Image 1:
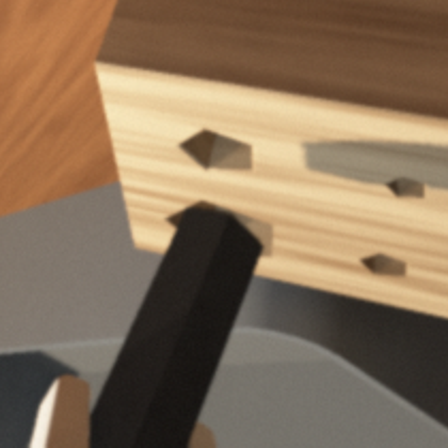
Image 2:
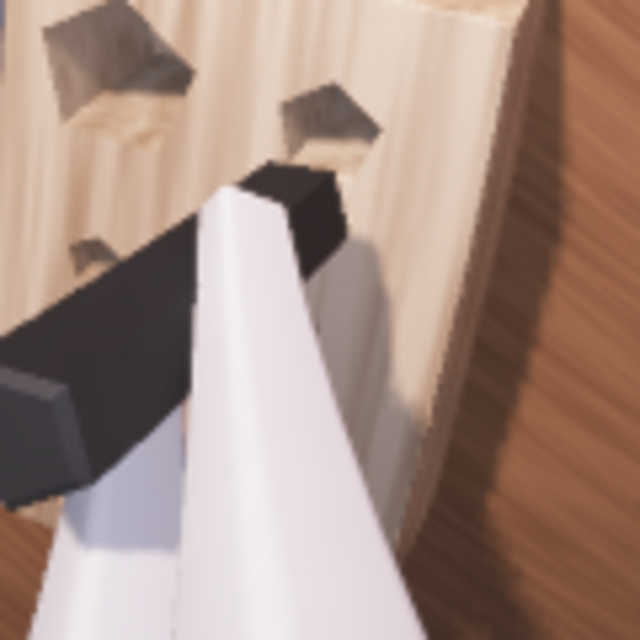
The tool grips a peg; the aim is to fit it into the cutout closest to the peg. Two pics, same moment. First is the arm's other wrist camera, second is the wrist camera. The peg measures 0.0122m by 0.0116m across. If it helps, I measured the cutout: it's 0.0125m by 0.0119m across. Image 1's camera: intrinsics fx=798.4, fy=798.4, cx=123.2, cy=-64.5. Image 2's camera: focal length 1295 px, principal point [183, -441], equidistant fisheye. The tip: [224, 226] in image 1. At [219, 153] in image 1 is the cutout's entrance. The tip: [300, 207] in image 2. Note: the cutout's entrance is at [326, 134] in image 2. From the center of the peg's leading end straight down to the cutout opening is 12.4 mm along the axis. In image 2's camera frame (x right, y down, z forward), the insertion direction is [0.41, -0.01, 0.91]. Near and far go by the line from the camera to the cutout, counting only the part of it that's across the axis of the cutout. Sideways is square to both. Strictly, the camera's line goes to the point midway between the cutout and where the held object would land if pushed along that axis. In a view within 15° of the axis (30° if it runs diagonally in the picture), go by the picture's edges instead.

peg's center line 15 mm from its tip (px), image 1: [183, 323]
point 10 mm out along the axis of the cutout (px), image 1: [207, 211]
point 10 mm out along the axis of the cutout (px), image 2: [297, 170]
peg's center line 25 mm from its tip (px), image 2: [214, 279]
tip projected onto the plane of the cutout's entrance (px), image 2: [335, 160]
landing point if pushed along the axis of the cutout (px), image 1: [239, 151]

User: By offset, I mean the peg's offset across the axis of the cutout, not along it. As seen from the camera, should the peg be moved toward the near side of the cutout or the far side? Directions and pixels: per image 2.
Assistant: near

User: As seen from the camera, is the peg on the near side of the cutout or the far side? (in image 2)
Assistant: far

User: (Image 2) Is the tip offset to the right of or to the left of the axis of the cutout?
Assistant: right

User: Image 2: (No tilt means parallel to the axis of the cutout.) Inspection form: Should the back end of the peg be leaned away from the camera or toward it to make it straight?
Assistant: The back end should be leaned 10° away from the camera.
